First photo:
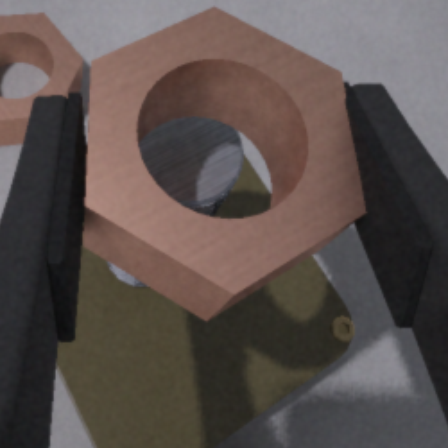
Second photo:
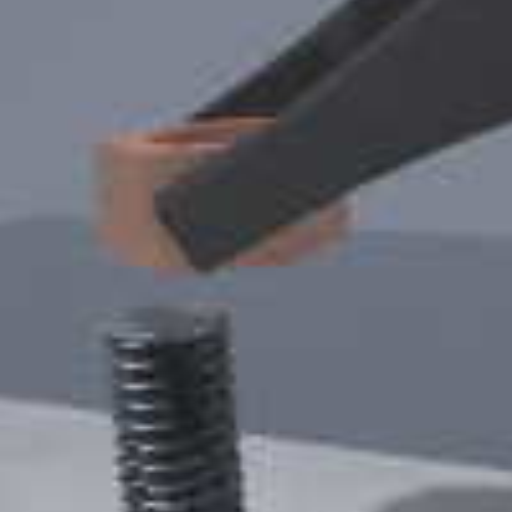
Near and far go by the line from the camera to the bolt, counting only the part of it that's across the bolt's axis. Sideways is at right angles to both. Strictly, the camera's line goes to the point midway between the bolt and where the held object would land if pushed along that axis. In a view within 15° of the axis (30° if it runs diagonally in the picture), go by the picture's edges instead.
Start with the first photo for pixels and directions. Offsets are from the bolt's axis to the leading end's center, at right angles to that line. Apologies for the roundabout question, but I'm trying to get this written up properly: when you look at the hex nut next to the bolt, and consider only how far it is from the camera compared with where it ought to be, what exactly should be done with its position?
Move it farther from the camera

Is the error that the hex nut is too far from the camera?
No

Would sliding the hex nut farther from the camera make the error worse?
No

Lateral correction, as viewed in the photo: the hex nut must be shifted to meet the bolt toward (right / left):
Left

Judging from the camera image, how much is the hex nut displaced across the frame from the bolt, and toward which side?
5.0 mm toward the right

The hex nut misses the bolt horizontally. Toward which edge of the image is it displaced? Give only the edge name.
right
